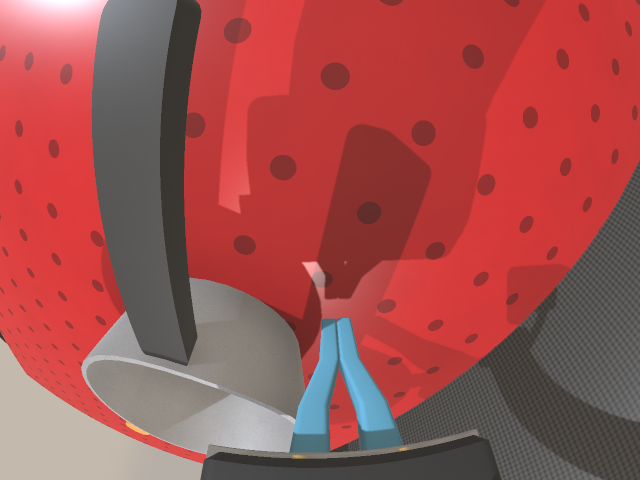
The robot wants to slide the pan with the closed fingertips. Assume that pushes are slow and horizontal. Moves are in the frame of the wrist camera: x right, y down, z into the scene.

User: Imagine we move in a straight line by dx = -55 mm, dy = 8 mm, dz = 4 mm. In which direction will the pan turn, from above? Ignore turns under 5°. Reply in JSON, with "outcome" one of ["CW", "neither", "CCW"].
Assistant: {"outcome": "CCW"}
